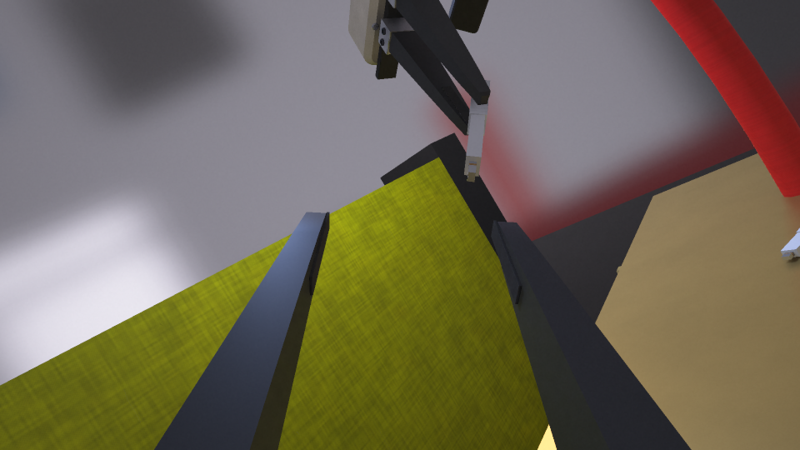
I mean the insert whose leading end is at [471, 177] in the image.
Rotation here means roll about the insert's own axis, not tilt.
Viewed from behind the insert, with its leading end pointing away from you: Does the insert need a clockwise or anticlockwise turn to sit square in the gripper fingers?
anticlockwise
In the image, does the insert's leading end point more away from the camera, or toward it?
toward
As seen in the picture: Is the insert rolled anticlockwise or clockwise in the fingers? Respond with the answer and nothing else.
anticlockwise
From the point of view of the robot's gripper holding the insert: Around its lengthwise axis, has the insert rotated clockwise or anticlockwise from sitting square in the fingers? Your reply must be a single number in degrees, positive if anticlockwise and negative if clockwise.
-10.3
